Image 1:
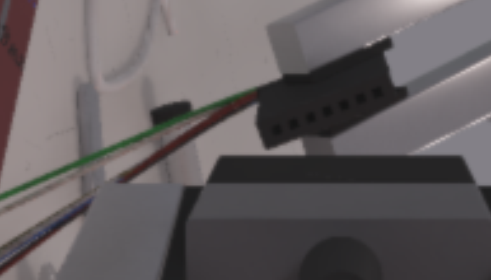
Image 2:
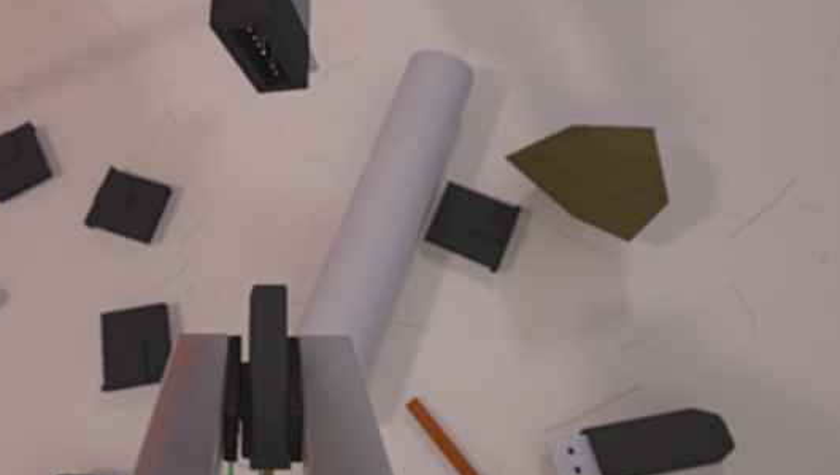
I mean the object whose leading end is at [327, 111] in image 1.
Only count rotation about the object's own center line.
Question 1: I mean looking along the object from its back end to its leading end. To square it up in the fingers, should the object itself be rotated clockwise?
no
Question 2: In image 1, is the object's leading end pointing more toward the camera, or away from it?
toward
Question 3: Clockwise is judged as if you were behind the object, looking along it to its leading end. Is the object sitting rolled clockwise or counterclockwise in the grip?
clockwise
